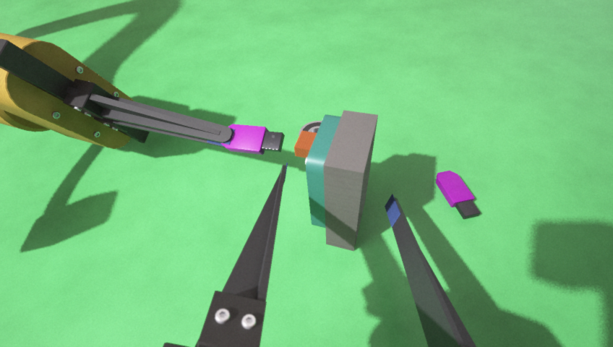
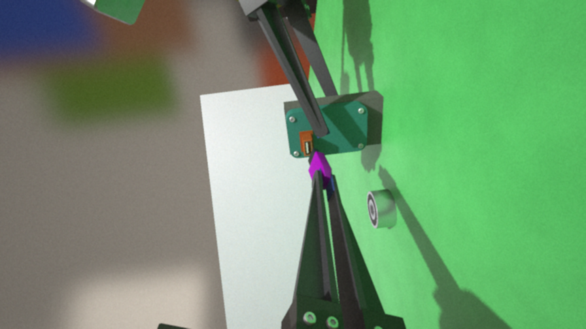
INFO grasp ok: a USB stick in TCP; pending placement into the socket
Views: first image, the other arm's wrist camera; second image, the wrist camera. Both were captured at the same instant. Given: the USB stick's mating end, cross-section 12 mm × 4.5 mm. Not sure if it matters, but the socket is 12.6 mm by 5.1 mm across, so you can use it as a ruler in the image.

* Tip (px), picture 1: (281, 142)
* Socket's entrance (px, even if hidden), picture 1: (298, 143)
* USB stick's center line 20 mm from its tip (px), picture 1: (253, 139)
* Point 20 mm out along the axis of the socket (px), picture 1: (268, 137)
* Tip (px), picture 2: (312, 154)
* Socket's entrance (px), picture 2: (308, 148)
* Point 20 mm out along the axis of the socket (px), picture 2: (310, 159)
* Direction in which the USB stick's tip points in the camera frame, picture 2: [-0.13, -0.48, 0.87]
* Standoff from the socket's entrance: 11.4 mm
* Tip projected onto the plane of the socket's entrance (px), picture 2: (311, 148)
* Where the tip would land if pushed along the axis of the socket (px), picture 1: (298, 145)
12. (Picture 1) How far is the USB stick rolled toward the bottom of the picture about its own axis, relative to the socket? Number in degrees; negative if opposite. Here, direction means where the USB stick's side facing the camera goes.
+24.8
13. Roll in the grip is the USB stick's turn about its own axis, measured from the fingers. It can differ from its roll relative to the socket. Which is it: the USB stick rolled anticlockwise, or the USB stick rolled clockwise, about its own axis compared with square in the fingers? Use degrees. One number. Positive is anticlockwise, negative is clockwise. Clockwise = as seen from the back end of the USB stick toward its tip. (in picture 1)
+0.3
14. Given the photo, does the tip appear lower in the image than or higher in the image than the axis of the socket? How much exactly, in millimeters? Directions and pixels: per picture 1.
1.4 mm lower
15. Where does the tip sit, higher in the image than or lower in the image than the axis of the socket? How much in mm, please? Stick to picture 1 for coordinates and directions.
1.4 mm lower
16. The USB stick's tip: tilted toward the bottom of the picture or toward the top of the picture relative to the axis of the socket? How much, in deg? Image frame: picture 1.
4.2 degrees up
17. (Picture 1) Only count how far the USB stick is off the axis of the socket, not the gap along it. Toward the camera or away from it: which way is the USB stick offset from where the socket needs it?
Away
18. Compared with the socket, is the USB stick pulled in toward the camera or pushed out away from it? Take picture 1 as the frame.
Pushed out
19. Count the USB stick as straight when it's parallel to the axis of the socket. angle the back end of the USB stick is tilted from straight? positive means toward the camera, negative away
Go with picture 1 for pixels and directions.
-3.0°
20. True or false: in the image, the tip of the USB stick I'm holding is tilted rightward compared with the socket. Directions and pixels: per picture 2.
False
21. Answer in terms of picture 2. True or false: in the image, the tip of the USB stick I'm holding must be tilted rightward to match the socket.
True
